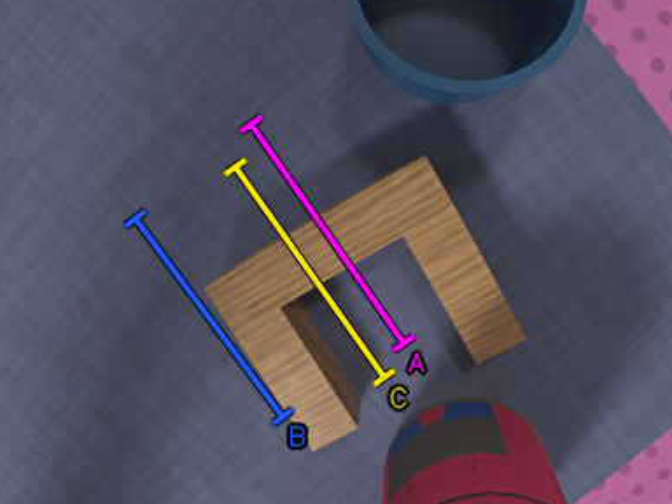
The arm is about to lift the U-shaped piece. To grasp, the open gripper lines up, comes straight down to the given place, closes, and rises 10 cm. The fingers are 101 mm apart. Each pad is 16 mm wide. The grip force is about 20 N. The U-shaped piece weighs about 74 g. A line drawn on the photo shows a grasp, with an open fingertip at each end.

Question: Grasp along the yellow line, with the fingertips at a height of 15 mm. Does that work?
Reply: Yes
